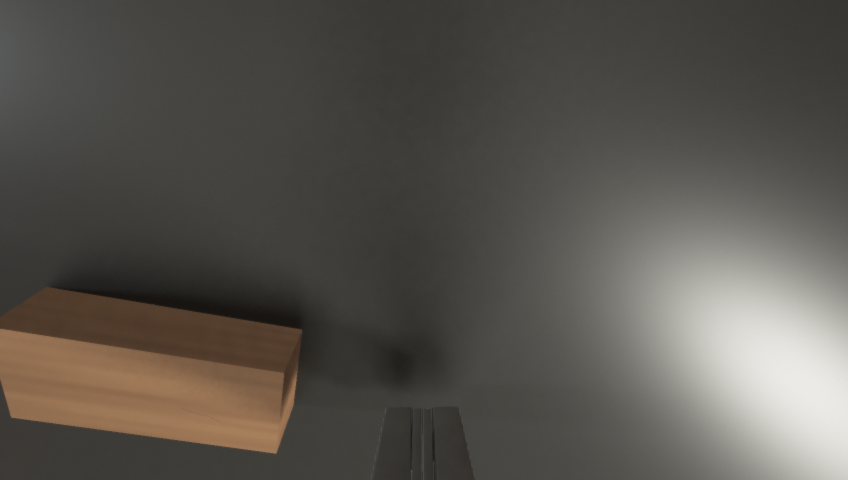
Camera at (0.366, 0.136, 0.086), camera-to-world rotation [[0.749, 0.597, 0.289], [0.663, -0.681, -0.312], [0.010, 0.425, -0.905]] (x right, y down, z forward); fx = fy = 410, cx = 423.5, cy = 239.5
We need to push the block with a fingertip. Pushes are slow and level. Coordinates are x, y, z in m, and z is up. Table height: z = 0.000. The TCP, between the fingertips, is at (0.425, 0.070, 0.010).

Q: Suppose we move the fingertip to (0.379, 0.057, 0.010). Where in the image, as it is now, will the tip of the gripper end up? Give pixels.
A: (240, 365)

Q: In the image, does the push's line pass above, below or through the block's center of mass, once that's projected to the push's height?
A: Above it

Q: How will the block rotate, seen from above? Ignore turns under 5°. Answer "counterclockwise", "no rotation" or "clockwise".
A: counterclockwise
